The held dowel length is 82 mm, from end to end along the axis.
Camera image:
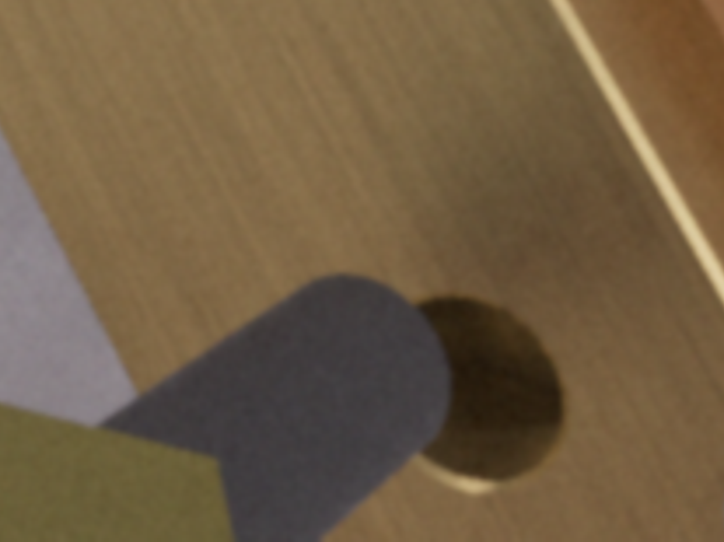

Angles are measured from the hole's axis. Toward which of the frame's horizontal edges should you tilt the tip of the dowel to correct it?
Toward the top edge

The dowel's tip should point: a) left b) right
a

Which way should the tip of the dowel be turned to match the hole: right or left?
Left

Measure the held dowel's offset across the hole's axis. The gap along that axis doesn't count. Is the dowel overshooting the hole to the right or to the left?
left

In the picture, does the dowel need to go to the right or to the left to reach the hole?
It needs to go to the right.

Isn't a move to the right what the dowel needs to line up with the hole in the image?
Yes

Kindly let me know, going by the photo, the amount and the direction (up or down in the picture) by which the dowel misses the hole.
Up, 7.4 mm

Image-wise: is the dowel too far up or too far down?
Too far up

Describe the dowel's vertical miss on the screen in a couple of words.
Too far up
